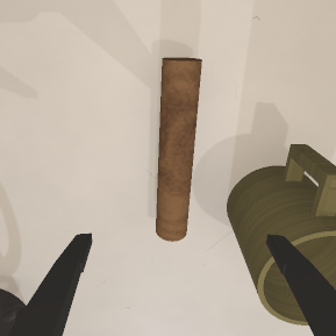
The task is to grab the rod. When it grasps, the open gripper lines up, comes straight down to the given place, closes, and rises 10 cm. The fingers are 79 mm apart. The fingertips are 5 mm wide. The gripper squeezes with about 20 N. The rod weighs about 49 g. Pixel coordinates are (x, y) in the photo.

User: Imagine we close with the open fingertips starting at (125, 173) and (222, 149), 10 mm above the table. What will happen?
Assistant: It's held firmly, and lifts cleanly.
